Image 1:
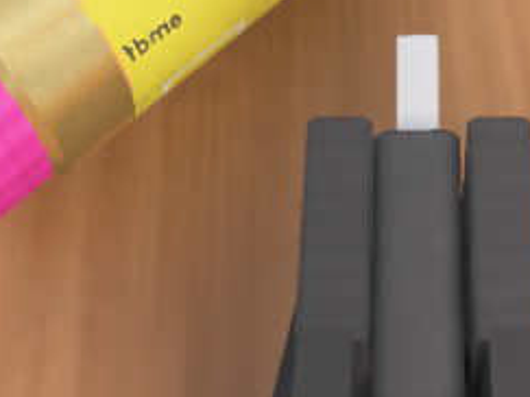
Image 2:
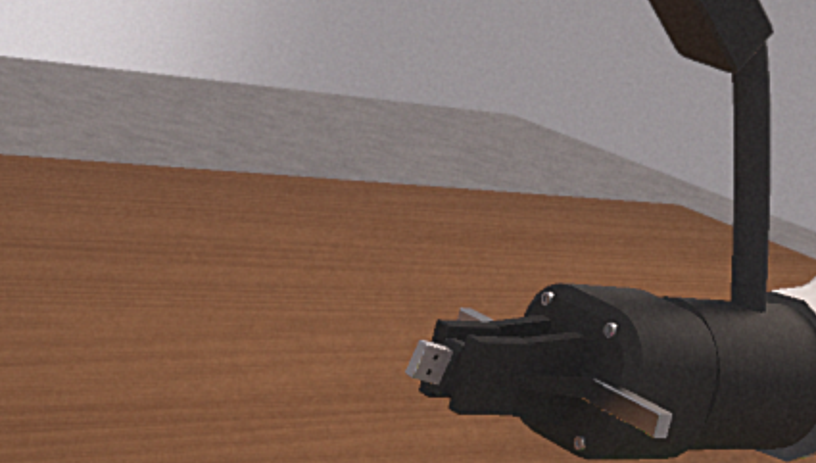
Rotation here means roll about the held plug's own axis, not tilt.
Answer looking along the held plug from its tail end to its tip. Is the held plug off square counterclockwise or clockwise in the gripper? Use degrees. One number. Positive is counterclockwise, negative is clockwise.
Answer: 2.3
